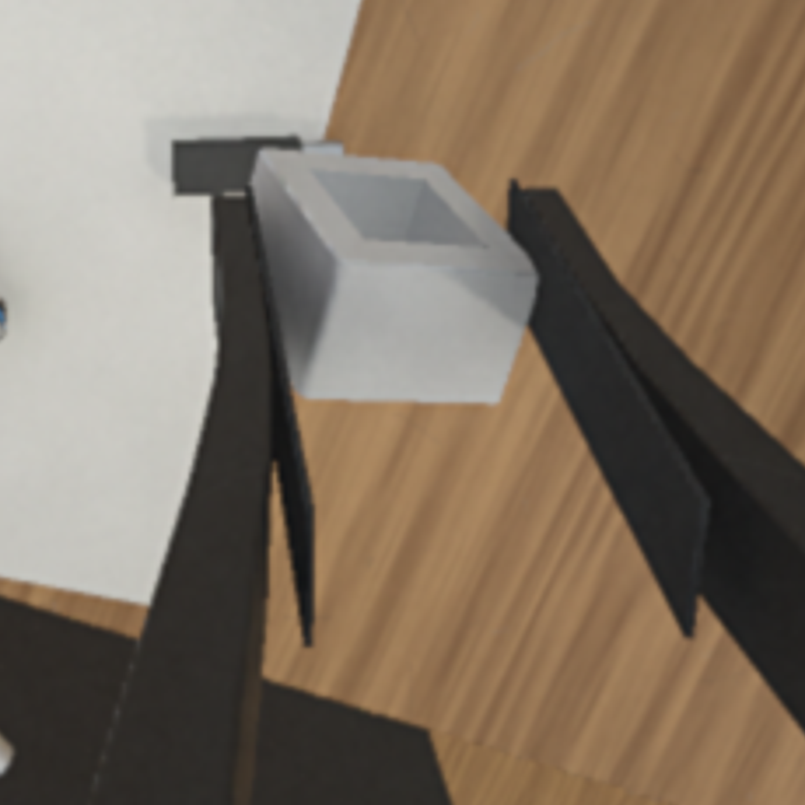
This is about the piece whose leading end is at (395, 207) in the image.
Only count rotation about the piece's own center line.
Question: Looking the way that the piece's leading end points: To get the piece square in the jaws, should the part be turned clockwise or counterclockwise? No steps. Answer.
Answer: Counterclockwise
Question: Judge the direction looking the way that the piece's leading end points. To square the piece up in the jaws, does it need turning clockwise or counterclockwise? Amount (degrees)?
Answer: 15 degrees counterclockwise
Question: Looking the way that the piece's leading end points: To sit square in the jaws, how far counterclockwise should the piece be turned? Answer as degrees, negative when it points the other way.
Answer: 15
